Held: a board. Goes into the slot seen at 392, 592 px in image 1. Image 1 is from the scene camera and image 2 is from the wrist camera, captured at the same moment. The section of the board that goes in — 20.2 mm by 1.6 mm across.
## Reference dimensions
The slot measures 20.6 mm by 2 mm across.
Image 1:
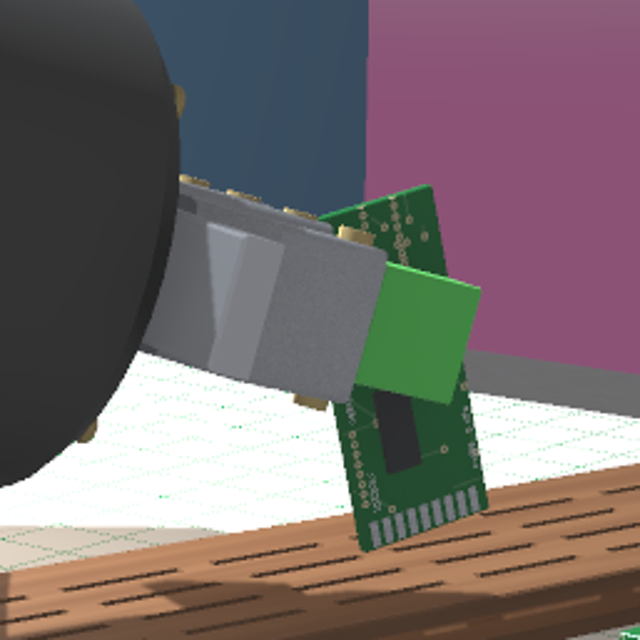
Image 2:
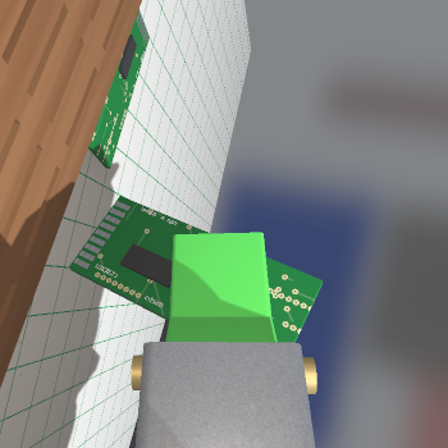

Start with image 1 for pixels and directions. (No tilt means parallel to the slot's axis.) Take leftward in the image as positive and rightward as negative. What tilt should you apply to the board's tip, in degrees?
11.3°
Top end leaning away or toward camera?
toward
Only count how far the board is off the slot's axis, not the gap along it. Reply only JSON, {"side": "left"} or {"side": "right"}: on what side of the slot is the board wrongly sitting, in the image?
{"side": "right"}
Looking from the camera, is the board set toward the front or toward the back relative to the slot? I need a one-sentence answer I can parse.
It is set toward the front.
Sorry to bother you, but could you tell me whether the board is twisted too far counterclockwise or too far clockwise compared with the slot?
Clockwise
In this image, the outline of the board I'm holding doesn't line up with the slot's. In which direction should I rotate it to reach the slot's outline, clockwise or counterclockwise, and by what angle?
Counterclockwise, 11.2°.
